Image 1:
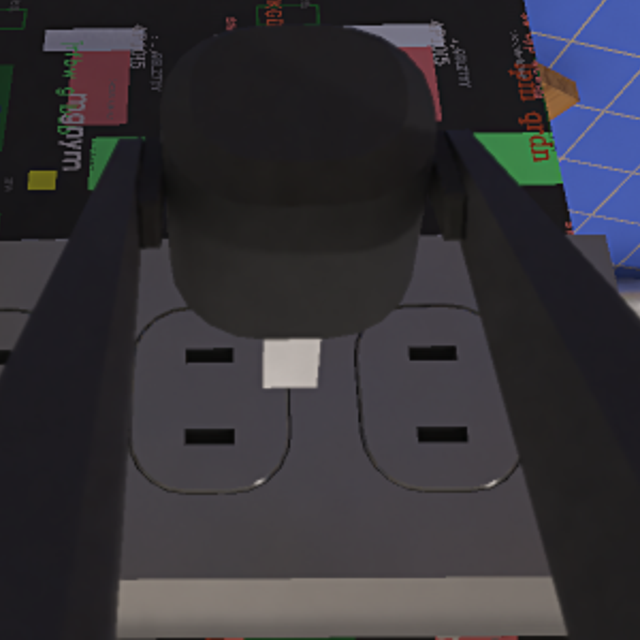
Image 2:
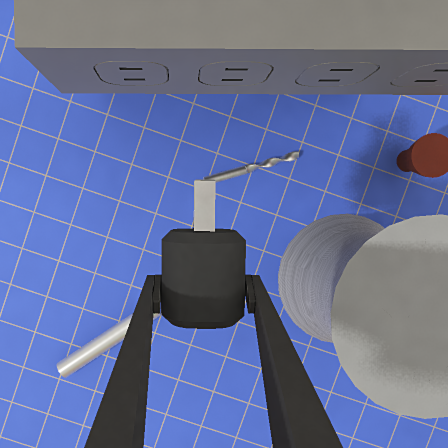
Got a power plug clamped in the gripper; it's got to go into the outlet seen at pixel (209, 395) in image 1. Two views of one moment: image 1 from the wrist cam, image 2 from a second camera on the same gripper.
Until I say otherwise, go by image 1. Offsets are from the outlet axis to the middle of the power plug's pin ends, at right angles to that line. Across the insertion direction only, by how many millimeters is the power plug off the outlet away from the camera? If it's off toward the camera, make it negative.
-8.9 mm

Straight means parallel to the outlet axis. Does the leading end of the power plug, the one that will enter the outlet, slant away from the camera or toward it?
toward

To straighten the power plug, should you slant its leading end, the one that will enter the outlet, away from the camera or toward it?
away

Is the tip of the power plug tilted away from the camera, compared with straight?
No

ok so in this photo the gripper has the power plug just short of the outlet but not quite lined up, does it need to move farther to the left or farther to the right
farther to the left

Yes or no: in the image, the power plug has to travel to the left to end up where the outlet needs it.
Yes
